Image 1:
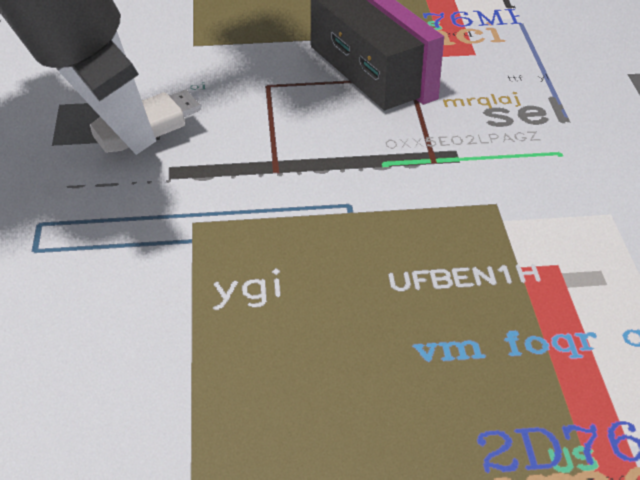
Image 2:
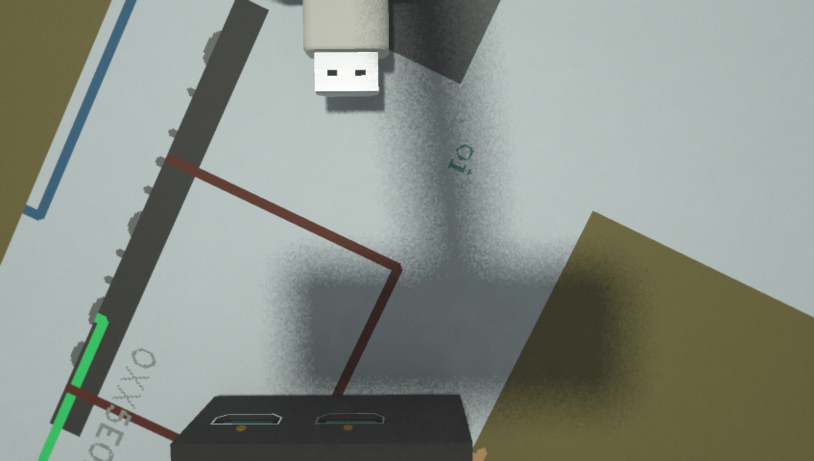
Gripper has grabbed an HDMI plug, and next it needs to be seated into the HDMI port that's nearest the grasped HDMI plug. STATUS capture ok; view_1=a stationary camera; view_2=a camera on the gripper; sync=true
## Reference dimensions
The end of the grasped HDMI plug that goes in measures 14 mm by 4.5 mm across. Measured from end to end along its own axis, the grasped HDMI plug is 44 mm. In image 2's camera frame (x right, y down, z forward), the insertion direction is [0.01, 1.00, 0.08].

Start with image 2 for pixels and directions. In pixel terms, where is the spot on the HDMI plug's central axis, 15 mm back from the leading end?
(346, 27)

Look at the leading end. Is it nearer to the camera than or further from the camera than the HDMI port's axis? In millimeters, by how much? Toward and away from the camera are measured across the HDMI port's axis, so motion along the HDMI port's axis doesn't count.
4 mm further

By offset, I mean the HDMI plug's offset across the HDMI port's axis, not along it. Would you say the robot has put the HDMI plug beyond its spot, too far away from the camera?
Yes

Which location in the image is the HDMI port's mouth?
(350, 418)

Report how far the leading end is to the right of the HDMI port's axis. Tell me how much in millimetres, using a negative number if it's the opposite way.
1

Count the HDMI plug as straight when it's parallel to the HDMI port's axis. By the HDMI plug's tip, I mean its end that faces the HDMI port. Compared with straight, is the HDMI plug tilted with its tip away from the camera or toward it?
It's tilted with its tip toward the camera.

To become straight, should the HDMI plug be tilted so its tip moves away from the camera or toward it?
It should be tilted so its tip moves away from the camera.

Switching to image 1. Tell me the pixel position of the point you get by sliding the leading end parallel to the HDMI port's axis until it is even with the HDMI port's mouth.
(340, 53)

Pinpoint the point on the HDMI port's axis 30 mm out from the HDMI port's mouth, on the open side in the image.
(282, 63)

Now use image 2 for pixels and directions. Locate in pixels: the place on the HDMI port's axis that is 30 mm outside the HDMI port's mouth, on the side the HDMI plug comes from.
(348, 287)

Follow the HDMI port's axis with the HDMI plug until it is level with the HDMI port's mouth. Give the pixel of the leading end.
(353, 410)

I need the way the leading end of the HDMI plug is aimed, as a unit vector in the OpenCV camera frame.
[0.01, 1.00, 0.02]

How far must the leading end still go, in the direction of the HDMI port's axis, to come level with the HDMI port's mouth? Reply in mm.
73 mm

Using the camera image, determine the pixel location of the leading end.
(347, 94)

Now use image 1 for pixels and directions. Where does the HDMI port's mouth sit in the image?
(340, 44)

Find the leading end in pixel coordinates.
(194, 101)

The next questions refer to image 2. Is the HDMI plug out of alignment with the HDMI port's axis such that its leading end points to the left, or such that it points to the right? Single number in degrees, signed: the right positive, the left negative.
0

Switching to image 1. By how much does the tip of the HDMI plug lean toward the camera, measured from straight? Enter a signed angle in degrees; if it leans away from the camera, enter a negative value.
2°

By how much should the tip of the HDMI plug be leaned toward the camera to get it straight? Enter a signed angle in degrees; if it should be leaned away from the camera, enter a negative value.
-2°
